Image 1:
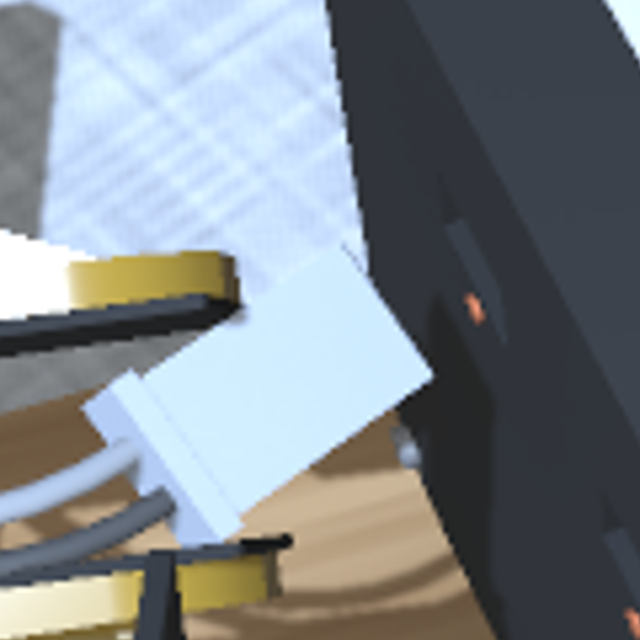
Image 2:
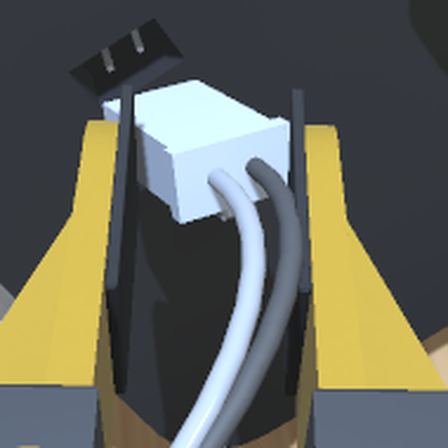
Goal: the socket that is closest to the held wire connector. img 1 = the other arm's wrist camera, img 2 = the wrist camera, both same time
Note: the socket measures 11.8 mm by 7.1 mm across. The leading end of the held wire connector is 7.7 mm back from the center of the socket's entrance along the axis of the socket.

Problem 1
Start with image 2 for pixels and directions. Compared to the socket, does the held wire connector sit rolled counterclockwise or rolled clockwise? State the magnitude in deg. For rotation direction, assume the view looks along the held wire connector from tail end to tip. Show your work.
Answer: Across its tip, its midline runs from (149, 90) to (156, 146)
Matched to the socket, that would run from (135, 97) to (169, 139)
So it's rolled about 30° clockwise
So: clockwise, 30°

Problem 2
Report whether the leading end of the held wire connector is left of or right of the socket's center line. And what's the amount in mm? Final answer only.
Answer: right, 0.9 mm

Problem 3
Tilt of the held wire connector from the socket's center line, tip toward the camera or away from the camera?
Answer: away

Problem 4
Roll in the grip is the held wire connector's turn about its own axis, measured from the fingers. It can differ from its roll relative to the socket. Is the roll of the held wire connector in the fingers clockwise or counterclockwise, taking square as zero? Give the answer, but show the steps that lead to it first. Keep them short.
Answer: Across its tip, its midline runs from (149, 90) to (156, 146)
Square in the fingers, that would run from (153, 90) to (152, 147)
So it's rolled about 8° counterclockwise
So: counterclockwise

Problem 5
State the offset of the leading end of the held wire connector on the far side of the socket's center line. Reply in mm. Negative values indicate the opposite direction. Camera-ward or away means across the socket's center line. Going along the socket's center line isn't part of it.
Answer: 2.8

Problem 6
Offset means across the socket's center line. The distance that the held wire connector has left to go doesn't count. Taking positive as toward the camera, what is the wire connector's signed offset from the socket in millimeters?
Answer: -2.8 mm

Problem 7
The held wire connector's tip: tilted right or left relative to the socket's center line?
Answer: left
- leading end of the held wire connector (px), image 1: (374, 318)
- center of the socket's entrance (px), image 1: (471, 258)
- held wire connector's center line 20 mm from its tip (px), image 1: (156, 470)
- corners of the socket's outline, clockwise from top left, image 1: (436, 167), (501, 291), (506, 348), (443, 225)
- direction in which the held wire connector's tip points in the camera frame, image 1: [0.70, -0.56, 0.44]
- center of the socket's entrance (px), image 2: (127, 65)
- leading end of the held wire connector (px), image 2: (152, 118)
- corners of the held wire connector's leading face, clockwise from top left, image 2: (101, 102), (195, 79), (201, 134), (109, 159)
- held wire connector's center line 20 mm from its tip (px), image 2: (233, 171)
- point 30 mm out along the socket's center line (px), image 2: (179, 226)
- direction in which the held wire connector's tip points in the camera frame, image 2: [-0.47, -0.24, 0.85]
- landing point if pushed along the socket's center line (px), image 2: (140, 82)
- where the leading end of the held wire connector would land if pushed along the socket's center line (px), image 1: (474, 281)

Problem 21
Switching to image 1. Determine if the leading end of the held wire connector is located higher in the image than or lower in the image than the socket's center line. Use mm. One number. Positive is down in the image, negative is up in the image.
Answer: 1.6

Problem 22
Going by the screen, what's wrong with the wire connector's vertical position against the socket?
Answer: It's low

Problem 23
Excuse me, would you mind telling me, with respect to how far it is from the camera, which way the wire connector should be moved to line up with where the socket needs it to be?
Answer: Nearer the camera

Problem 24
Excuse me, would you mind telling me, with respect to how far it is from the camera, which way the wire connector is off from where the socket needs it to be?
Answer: Too far from the camera
